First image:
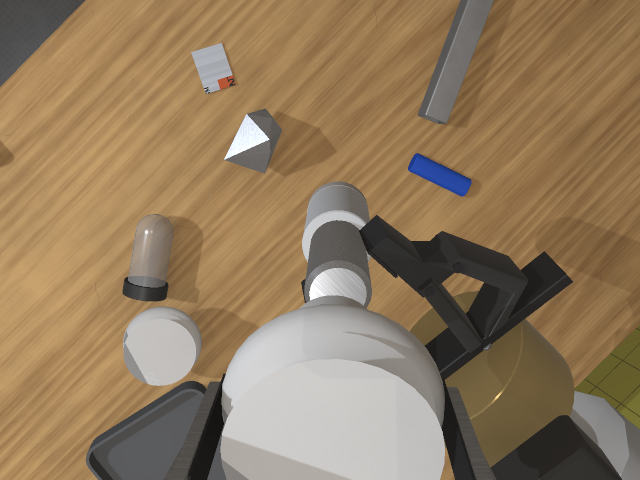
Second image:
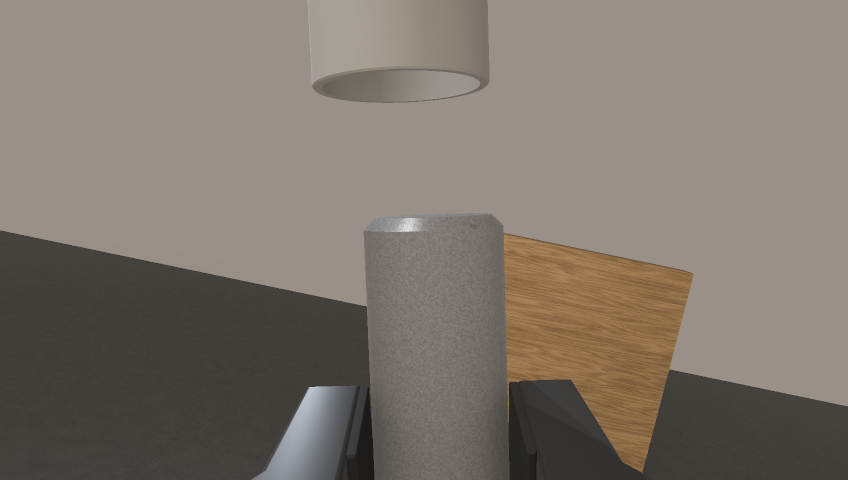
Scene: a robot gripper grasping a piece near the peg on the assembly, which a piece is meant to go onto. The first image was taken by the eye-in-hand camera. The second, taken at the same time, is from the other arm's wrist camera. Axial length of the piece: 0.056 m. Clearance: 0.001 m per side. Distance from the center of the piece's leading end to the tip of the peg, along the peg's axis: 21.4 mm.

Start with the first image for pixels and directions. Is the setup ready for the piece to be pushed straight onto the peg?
Not yet. Shift the piece 1.5 mm to the right and 4.9 mm toward the viewer. Then guide it straight on.
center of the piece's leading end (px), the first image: (333, 336)
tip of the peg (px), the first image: (338, 294)
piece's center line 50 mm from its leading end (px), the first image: (332, 439)
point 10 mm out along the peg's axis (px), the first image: (338, 306)
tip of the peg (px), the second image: (432, 215)
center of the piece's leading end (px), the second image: (401, 88)
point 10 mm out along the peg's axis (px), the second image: (430, 157)
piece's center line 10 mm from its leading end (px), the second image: (399, 26)
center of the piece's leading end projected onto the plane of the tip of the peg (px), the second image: (406, 216)
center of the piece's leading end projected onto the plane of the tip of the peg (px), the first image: (333, 306)
